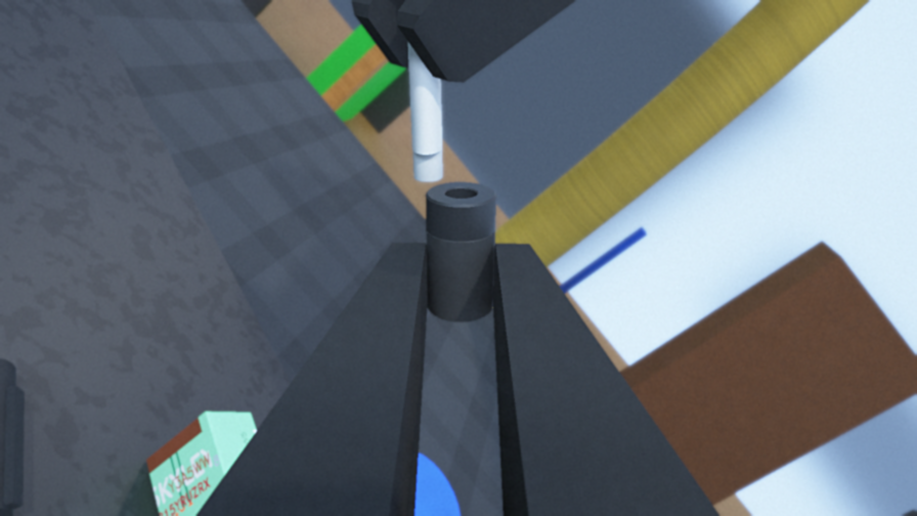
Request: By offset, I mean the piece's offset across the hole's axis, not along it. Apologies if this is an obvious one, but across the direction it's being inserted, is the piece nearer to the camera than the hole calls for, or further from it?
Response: further

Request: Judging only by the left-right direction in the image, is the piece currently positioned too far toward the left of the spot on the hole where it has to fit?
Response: Yes
